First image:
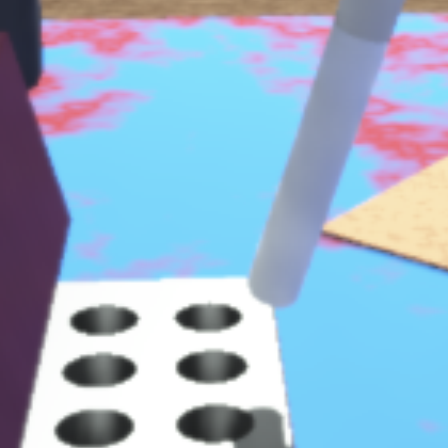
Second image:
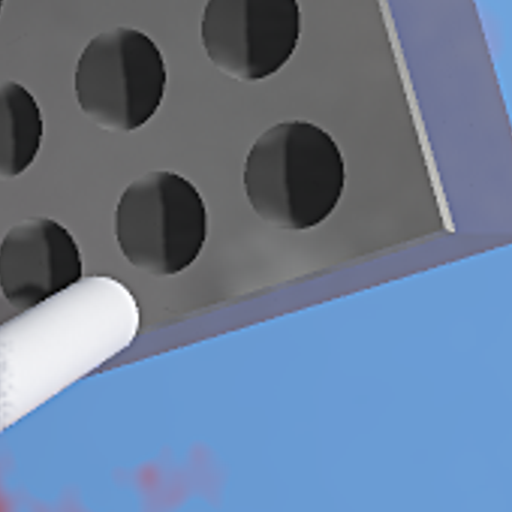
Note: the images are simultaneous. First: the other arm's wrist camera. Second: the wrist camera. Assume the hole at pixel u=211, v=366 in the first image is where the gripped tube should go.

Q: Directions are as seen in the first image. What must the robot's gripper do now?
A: Swing the gripped tube's back end 15° left and 8° to the far side, pivoting on its leading end. Move the gripped tube 9.1 mm left and 1.5 mm to the far side. Then guide it straight in.
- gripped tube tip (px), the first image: [271, 293]
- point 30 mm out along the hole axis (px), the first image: [210, 189]
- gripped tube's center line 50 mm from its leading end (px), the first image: [371, 3]
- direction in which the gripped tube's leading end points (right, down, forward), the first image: [-0.32, 0.83, 0.45]
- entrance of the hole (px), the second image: [160, 223]
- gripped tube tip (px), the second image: [107, 311]
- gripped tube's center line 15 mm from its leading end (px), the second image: [21, 364]
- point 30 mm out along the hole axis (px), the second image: [5, 221]
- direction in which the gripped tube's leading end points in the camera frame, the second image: [0.42, -0.35, 0.83]
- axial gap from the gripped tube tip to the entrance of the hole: 13.4 mm
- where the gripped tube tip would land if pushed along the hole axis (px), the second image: [167, 304]
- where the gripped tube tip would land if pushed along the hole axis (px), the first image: [270, 370]
